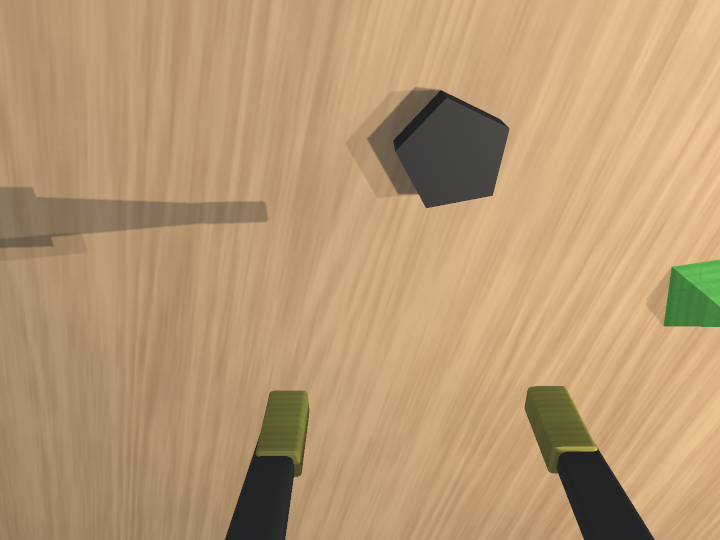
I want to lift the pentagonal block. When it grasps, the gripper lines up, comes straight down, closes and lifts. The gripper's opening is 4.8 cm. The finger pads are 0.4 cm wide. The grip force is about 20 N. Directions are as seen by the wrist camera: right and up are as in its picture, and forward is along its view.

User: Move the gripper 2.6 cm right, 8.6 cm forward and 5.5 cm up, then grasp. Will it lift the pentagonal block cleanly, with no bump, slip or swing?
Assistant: No.
